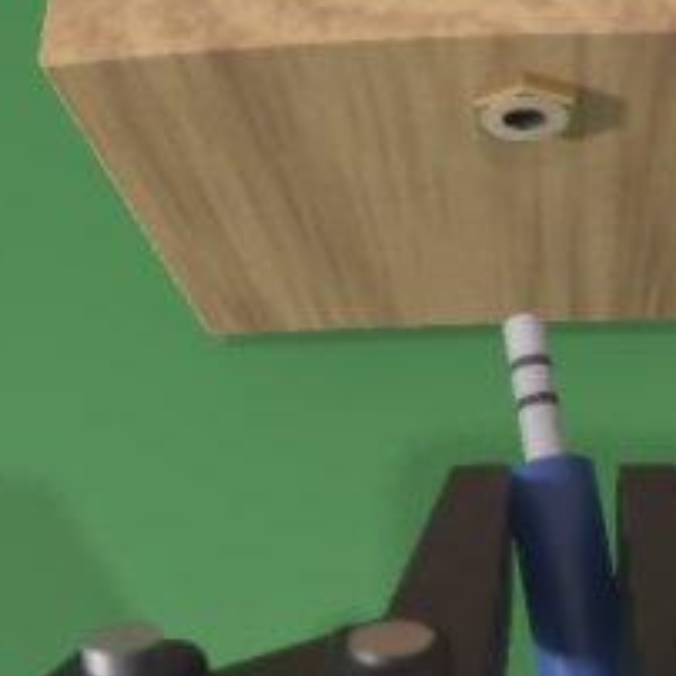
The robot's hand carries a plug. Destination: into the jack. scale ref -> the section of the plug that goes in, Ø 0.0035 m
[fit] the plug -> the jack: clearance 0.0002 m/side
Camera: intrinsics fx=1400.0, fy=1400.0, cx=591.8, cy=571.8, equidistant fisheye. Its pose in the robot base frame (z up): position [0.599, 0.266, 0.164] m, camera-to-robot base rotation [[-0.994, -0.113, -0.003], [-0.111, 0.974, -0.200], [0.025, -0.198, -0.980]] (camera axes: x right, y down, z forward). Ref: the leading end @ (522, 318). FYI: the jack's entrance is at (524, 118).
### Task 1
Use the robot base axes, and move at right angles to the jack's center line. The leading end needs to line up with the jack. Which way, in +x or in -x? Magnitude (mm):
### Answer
-x, 0.5 mm
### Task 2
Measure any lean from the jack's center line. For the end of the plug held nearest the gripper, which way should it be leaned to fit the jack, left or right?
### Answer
left
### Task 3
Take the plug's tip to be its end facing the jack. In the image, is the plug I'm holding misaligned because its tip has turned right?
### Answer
No
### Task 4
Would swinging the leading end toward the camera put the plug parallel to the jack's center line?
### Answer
yes
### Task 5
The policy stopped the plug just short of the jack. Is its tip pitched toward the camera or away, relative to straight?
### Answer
Its tip is pitched away from the camera.
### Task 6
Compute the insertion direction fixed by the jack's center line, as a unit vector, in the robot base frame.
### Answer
[0.14, -0.99, 0.00]
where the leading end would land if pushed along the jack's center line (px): (520, 164)
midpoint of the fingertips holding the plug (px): (564, 529)
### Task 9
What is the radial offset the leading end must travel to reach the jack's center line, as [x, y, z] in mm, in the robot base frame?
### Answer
[-0.5, -0.1, 8.2]
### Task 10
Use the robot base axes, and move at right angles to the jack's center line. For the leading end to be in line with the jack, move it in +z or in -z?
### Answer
+z
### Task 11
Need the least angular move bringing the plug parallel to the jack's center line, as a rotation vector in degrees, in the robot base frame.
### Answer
[-4, -1, -8]
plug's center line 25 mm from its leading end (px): (571, 600)
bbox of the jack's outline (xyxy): [501, 107, 547, 130]
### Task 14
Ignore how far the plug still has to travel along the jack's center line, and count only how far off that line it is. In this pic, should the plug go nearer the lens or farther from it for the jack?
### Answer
Nearer
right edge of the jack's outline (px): (547, 118)
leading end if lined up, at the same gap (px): (527, 280)
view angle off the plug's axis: 64.6 degrees
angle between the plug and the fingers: 53.4 degrees
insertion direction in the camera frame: [-0.03, -0.98, 0.20]
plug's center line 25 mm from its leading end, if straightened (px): (528, 608)
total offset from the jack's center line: 8.2 mm
